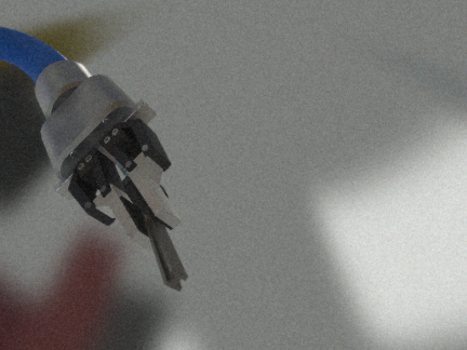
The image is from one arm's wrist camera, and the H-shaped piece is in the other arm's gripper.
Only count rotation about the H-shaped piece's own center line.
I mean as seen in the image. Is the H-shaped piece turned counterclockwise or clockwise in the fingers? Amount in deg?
counterclockwise, 17°
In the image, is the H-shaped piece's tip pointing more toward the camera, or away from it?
toward
